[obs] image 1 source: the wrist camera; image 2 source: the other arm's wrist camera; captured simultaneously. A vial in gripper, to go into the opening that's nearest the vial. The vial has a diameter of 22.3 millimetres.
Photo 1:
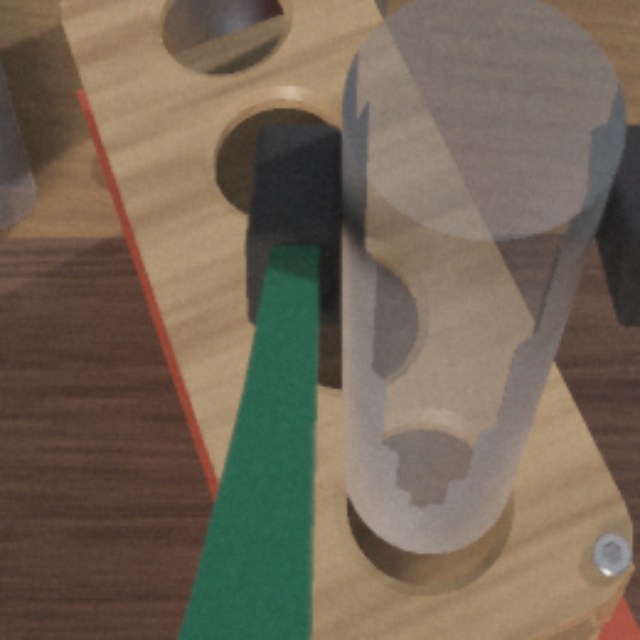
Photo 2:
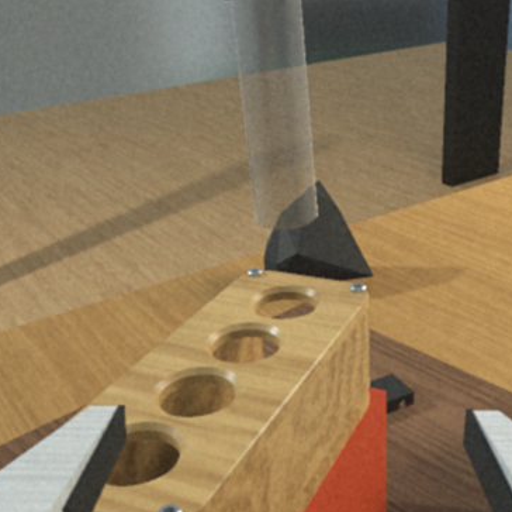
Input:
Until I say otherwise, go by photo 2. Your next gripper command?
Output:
Swing the vial's upper end 2° toward the viewer, pivoting on its tip. Shift the vial 2.6 mm to the left and 3.0 mm toward the viewer. Then push it straight in.
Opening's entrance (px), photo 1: (424, 498)
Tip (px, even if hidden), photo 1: (427, 465)
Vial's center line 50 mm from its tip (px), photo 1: (449, 327)
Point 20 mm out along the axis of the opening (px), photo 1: (423, 459)
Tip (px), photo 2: (286, 219)
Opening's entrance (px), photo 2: (284, 301)
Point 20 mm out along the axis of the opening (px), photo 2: (281, 252)
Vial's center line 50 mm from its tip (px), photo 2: (273, 76)
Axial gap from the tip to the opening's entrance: 31.2 mm
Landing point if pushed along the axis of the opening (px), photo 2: (291, 297)
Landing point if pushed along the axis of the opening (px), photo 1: (428, 526)
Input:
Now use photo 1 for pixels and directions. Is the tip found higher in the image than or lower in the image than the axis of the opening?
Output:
Lower
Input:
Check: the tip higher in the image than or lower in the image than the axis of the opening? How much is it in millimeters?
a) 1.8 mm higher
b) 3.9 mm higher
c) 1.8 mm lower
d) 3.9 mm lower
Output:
d
